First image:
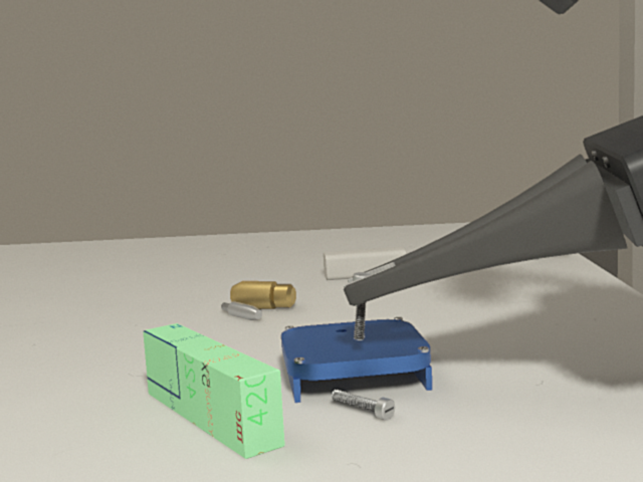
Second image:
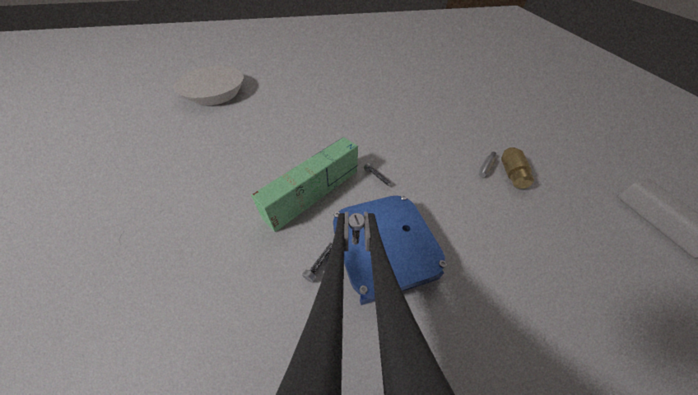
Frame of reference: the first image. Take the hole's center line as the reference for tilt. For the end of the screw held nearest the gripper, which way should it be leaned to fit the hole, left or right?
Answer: left
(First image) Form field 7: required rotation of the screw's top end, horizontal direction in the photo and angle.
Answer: Left, 6°
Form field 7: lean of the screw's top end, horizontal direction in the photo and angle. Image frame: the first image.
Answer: Right, 6°
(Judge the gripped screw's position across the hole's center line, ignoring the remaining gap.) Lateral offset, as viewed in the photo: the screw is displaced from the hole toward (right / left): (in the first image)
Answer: Right
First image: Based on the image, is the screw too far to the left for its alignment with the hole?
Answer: No
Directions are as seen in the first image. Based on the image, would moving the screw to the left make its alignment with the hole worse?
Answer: No
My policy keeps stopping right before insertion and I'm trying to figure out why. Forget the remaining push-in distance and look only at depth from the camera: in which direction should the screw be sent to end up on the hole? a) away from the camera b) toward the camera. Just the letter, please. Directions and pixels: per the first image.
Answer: a
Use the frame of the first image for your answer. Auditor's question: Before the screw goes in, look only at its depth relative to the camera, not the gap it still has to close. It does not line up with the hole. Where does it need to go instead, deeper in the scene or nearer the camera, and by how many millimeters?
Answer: Deeper in the scene, 40.0 mm
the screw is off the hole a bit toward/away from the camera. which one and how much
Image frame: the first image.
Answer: toward, 40.0 mm
